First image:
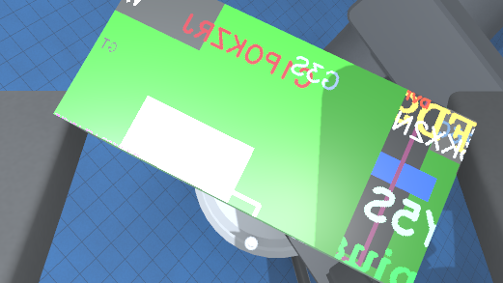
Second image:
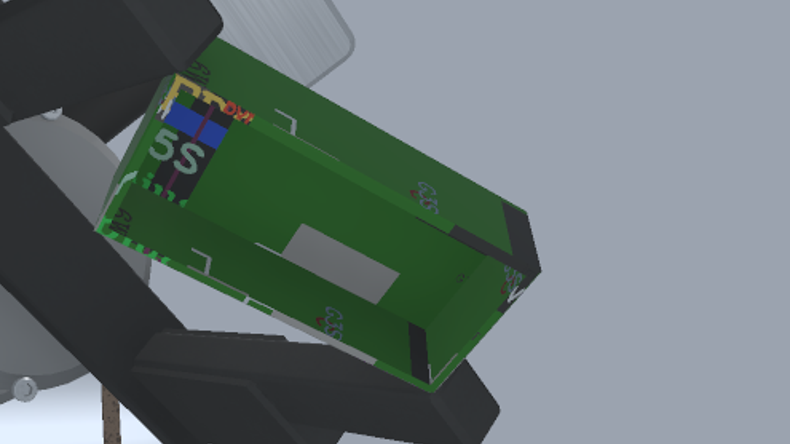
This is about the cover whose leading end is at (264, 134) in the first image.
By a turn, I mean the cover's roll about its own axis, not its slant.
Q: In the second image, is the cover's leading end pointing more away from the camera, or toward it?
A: Toward

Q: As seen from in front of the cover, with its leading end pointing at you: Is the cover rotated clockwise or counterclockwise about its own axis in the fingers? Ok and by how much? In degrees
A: Counterclockwise, 26 degrees

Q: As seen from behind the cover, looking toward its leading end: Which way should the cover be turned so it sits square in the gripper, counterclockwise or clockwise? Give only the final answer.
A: Counterclockwise

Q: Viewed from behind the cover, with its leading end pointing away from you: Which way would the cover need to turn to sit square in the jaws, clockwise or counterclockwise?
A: Counterclockwise

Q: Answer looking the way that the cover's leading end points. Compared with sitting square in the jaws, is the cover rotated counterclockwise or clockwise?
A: Clockwise
